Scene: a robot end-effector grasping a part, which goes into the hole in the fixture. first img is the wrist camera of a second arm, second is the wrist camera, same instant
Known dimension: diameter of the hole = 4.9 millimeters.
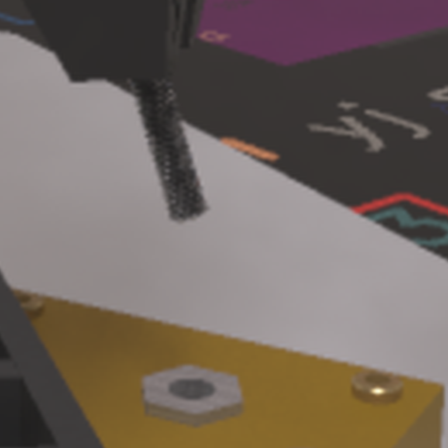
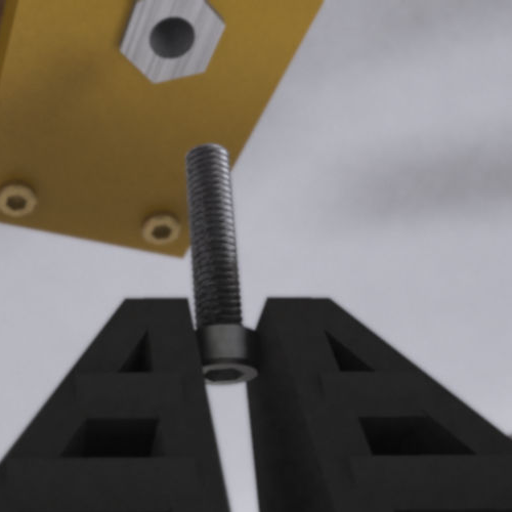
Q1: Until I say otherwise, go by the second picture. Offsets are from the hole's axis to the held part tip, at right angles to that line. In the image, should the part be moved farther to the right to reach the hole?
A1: No
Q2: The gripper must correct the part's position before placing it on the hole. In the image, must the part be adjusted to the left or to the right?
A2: To the left
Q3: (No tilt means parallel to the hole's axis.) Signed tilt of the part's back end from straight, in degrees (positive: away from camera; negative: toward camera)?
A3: +16.7°
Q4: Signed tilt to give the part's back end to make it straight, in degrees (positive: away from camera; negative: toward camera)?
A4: -16.7°
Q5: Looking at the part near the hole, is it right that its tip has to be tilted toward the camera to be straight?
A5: No
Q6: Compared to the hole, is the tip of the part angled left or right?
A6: Right.
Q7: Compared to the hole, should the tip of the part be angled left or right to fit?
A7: Left.
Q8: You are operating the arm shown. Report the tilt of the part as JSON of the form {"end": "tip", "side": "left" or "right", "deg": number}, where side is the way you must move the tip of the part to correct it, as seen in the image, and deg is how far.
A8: {"end": "tip", "side": "left", "deg": 5.5}
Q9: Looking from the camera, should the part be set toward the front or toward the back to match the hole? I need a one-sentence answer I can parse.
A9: It should be set toward the front.
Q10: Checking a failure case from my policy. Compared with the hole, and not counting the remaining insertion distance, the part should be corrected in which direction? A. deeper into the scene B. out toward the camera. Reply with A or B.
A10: B
